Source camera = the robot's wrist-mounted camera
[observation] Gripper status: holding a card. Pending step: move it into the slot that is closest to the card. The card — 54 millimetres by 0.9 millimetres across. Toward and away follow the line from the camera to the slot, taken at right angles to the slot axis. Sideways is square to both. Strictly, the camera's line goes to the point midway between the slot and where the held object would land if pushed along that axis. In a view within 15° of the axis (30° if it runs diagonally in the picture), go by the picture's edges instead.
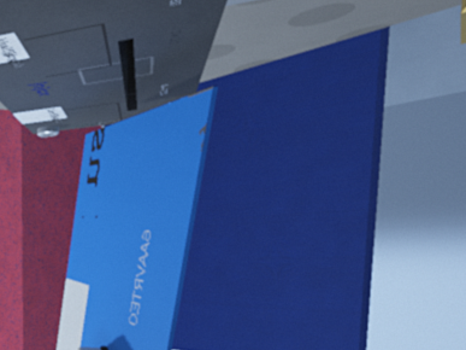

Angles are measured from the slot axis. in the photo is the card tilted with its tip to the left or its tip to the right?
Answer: right

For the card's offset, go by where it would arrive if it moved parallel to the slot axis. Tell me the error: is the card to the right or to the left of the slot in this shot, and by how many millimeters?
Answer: To the right, 2 millimeters

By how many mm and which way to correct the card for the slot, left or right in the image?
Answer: 2 mm left
